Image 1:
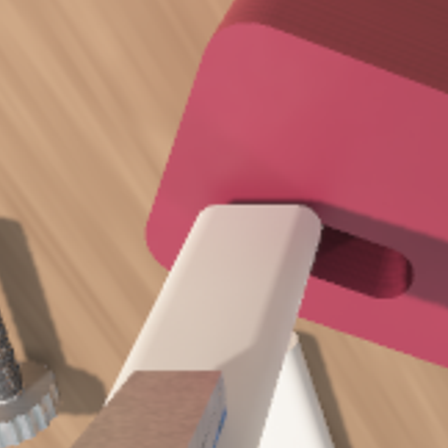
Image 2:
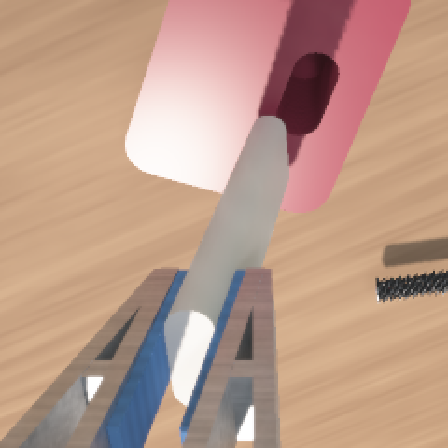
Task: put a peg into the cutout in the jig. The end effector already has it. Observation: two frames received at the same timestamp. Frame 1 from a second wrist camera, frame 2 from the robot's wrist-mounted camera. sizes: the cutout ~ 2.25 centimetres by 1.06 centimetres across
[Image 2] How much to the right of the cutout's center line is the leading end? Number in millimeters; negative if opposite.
-6.6
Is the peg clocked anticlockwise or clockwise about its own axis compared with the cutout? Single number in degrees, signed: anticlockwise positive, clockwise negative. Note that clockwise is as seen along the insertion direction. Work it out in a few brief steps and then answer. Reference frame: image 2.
Across its leading end, its midline runs from (254, 153) to (287, 153)
Matched to the cutout, that would run from (254, 147) to (287, 158)
So it's rolled about 23° anticlockwise
Answer: 23
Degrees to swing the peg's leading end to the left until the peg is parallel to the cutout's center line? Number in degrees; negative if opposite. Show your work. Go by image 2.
Leading end at (271, 153)
50 mm back along its center line: (216, 298)
If it were straight, that would be at (246, 306)
The difference has a component of 30.3 px to the left
At about 5.84 px/mm, that's 30.3 / 5.84 = 5.2 mm
Its back end leans asin(5.2 / 50) = 6° that way, so its leading end points to the right
Answer: 6
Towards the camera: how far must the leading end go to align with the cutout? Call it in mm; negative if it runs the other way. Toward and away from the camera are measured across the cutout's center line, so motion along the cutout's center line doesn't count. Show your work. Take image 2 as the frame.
Image 2: leading end at (271, 153), cutout at (307, 95)
Image 1: leading end at (258, 227), cutout at (347, 261)
Let g be the gap along the axis, d the offset away from image 2's camera, and s the offset to the right in image 2
s ≈ -6.6 mm
In image 2 it looks 14.1 mm out along the axis: 0.47 g + 0.88 d + 0.03 s = 14.1
In image 1 it looks -1.9 mm out along the axis: 0.62 g + 0.07 d + 0.78 s = -1.9
Solving: g = 3.6 mm, d = 14.3 mm
Answer: 14.3
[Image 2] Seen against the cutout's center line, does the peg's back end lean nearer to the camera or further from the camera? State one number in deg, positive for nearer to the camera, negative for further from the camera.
1
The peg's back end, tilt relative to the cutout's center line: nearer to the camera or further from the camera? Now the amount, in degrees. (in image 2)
1° nearer
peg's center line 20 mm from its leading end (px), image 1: (231, 297)
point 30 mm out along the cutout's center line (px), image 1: (313, 391)
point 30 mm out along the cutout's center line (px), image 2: (300, 166)
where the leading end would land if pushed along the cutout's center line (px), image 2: (272, 144)
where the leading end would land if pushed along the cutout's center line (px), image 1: (264, 213)
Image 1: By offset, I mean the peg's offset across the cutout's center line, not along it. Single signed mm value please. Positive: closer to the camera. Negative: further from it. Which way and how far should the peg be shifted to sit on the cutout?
-4.3
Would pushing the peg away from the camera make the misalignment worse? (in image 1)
No
